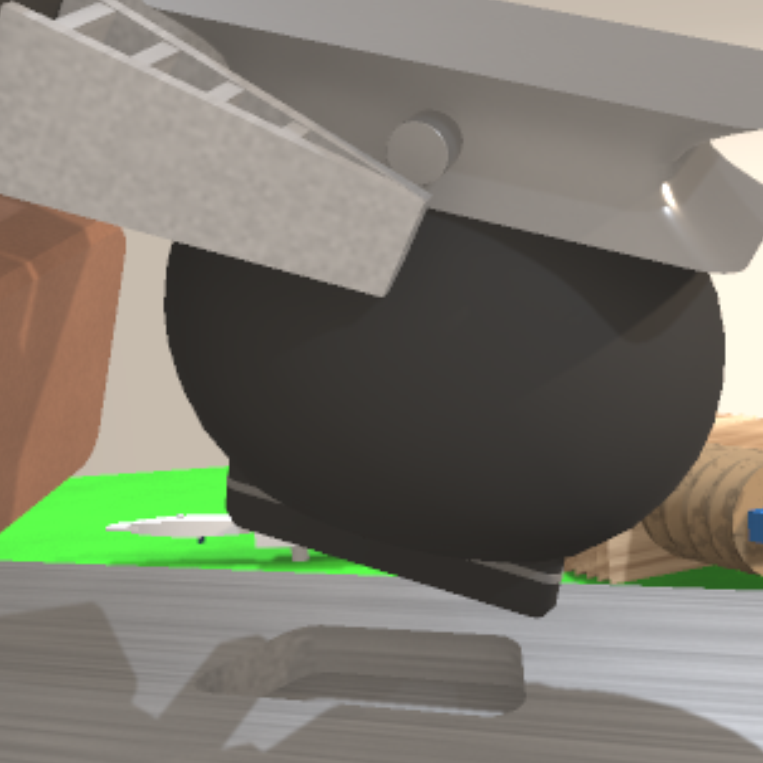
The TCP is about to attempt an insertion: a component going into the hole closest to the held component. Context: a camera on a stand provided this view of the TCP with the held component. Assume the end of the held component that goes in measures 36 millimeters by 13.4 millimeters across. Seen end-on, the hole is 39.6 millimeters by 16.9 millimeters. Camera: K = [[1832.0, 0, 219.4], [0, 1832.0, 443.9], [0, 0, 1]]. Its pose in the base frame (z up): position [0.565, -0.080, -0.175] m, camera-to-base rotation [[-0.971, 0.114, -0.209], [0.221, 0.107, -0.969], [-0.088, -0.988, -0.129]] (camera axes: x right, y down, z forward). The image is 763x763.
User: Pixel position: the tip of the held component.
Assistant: (401, 543)
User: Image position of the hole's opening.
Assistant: (374, 665)
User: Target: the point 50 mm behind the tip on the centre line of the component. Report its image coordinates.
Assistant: (469, 80)
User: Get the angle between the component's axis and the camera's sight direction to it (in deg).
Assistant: 59 degrees
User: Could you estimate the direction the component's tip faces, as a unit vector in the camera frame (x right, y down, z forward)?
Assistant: [-0.08, 0.88, 0.48]
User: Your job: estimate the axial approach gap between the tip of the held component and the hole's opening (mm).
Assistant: 15.0 mm
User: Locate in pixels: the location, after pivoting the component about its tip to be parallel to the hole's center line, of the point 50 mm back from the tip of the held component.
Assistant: (307, 71)
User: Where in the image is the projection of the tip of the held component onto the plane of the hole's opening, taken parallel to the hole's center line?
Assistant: (427, 669)
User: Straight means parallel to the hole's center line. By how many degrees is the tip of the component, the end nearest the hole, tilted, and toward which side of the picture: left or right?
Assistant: 17° to the left
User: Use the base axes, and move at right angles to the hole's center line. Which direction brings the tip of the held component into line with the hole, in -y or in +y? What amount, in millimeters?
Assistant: -y, 4.7 mm
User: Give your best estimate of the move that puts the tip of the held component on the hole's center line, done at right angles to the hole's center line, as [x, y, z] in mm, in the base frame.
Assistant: [4.5, -4.7, 0.0]
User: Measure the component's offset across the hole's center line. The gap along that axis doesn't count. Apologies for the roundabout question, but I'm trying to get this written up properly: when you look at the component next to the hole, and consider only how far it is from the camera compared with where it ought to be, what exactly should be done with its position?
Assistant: Move it farther from the camera
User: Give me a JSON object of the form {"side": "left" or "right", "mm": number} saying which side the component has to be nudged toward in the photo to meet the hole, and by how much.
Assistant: {"side": "left", "mm": 5.5}
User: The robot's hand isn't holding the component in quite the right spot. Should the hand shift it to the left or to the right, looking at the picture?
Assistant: It should shift it to the left.
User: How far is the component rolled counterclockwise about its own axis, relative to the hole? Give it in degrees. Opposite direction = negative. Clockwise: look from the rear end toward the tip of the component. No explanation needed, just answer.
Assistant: 5
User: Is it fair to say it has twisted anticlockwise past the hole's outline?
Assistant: Yes
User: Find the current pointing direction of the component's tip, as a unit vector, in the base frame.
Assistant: [0.07, -0.38, -0.92]
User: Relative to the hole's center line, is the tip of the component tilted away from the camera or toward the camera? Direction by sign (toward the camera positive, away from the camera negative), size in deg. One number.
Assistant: -10
